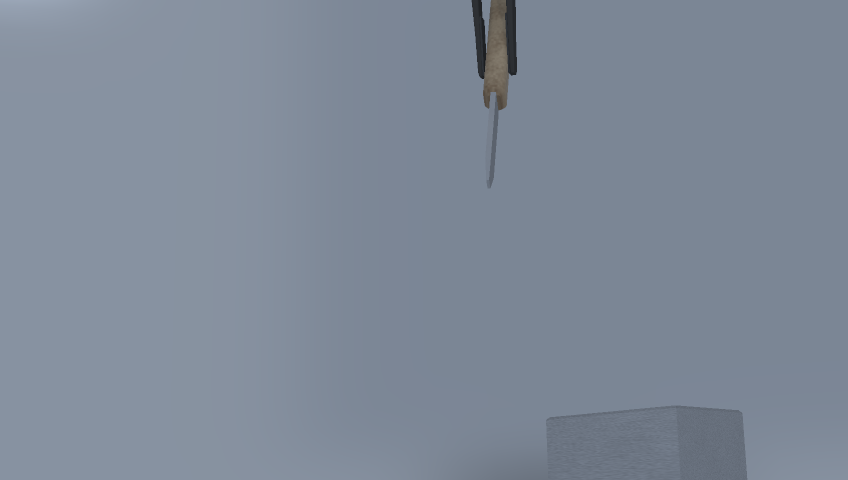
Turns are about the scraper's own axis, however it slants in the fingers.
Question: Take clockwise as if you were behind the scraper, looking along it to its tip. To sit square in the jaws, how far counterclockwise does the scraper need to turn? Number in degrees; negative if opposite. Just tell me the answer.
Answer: -9.4

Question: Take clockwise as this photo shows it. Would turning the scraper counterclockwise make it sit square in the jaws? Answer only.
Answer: Yes
